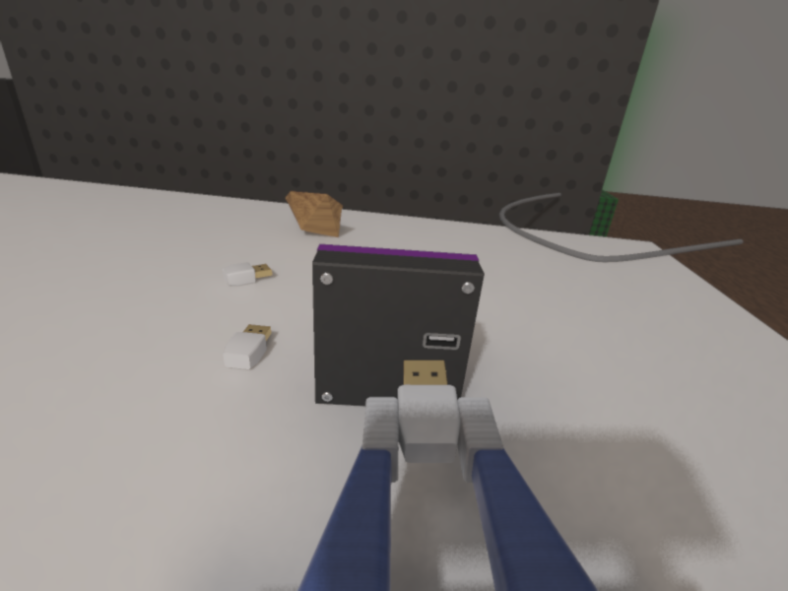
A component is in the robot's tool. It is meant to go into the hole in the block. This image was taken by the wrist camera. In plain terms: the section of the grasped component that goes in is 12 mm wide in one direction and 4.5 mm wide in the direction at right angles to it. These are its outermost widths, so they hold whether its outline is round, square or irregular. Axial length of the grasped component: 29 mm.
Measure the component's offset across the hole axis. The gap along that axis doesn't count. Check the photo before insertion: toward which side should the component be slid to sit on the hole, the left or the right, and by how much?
The right, 7 mm
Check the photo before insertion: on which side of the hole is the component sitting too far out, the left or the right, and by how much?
The left, 7 mm
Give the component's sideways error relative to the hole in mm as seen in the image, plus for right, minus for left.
-7 mm
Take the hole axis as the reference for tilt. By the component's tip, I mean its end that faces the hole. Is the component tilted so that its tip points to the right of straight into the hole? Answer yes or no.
yes
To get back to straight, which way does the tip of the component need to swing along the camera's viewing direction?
Away from the camera
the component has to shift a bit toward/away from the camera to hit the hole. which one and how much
away, 15 mm
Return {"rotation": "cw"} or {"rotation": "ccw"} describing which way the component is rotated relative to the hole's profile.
{"rotation": "ccw"}
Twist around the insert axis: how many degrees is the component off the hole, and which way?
4°, counterclockwise
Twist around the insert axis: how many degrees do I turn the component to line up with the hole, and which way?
4°, clockwise
